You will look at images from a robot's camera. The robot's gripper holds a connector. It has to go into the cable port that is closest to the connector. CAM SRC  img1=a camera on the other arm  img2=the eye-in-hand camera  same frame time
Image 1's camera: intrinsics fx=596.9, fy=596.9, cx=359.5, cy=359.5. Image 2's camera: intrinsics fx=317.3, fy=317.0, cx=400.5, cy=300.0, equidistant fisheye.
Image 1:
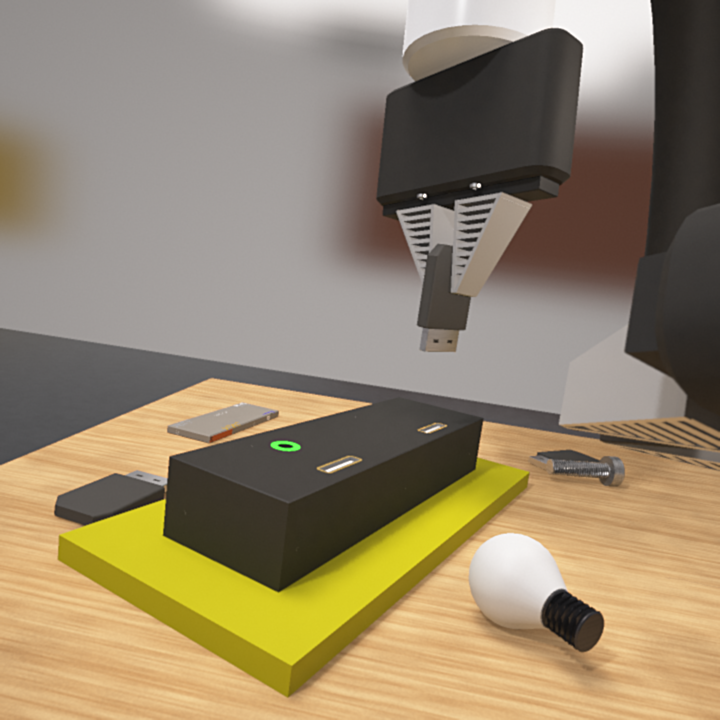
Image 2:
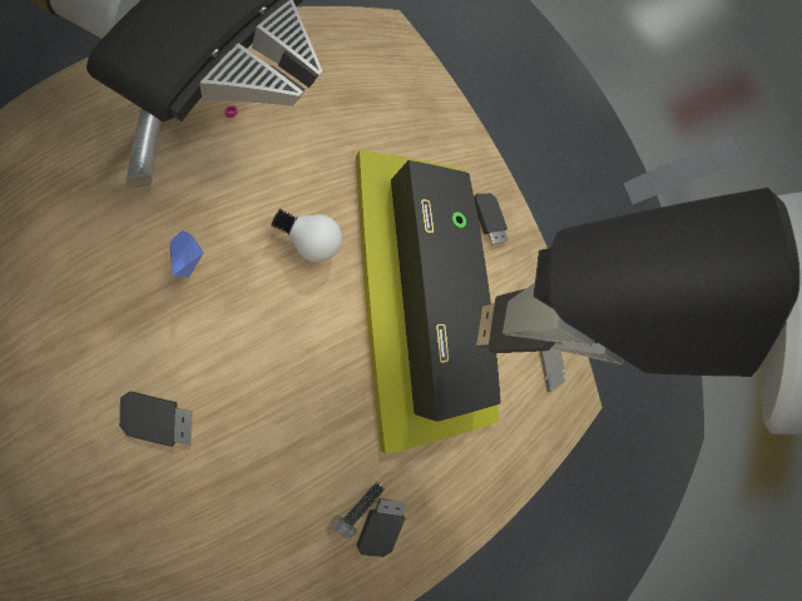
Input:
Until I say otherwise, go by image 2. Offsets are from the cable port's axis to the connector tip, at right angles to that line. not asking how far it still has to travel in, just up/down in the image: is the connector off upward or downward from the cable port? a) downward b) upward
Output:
b

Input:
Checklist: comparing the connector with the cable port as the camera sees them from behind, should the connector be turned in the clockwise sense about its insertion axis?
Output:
No

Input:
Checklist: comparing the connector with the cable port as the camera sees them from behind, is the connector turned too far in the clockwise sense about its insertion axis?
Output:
Yes
